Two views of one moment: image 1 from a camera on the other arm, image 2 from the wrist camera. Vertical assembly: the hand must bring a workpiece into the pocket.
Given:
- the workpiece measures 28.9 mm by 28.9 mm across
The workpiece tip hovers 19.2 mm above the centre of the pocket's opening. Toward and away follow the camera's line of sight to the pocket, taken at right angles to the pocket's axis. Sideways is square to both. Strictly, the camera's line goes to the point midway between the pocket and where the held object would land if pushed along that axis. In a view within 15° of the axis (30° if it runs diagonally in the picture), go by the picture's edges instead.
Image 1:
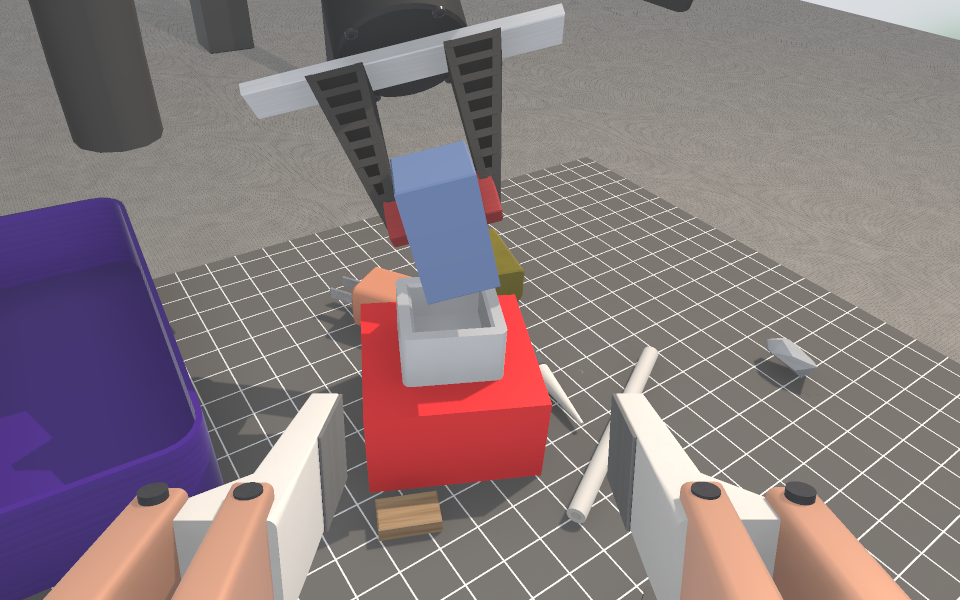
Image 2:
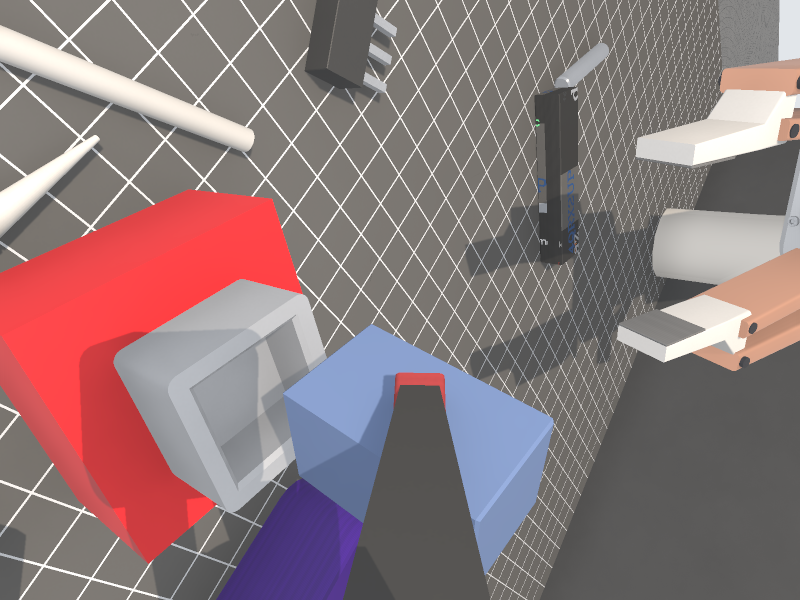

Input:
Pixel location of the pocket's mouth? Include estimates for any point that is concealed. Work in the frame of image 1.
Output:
(449, 304)

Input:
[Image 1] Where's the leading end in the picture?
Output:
(459, 275)

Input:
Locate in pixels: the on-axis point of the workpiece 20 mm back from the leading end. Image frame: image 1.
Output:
(448, 234)

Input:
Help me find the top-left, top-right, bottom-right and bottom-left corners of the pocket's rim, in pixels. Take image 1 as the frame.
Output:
(409, 285), (479, 281), (491, 325), (415, 330)

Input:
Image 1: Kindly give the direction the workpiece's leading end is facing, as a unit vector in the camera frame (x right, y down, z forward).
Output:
[0.19, 0.77, 0.61]

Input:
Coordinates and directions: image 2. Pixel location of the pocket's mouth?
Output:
(268, 401)

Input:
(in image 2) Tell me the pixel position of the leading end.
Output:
(333, 398)

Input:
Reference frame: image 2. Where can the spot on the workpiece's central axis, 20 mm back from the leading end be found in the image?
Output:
(397, 438)

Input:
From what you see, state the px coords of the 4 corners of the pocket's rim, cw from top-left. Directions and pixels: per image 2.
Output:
(196, 389), (295, 320), (325, 411), (240, 485)

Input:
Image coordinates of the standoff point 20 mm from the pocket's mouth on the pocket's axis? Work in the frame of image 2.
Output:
(320, 425)

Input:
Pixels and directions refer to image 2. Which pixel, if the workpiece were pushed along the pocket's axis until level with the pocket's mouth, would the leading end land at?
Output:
(282, 378)

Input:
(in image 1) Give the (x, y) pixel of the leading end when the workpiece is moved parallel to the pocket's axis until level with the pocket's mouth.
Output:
(458, 313)

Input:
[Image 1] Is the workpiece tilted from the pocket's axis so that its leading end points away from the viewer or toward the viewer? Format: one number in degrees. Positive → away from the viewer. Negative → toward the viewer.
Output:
+1

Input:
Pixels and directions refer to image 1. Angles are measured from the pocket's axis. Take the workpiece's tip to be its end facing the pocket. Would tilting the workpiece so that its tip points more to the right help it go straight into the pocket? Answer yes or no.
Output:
no

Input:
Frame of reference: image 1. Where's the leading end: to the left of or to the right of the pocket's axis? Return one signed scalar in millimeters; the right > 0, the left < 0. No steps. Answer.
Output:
+4

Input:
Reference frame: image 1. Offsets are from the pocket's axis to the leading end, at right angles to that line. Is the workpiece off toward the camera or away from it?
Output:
toward

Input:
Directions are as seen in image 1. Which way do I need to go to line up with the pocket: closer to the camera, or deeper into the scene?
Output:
Deeper into the scene.

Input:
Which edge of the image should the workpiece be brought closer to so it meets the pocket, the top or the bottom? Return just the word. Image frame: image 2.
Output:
bottom

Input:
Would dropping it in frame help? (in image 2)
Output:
Yes
